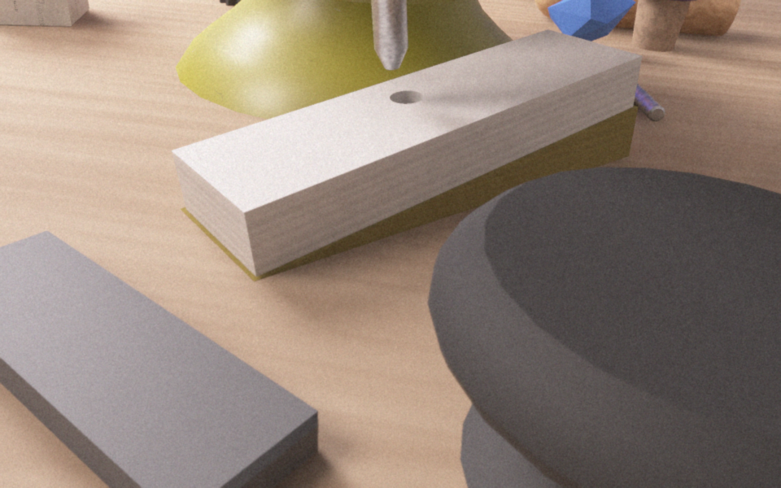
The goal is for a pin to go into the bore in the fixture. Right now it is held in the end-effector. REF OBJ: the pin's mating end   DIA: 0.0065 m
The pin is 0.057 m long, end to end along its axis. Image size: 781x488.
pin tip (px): (392, 67)
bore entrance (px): (406, 97)
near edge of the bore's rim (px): (407, 103)
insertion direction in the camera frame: [0.04, 0.82, 0.57]
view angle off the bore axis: 68°
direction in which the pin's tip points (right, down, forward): [0.05, 0.81, 0.59]
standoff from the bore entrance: 0.71 cm
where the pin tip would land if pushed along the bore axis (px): (393, 101)
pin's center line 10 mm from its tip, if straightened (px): (390, 15)

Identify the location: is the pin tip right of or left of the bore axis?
left

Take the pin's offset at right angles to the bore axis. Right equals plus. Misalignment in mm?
-2.7 mm

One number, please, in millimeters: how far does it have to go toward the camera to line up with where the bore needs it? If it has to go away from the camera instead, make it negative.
-2.0 mm

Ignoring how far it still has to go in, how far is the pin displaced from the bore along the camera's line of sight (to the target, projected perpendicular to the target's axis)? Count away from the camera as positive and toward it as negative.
-2.0 mm
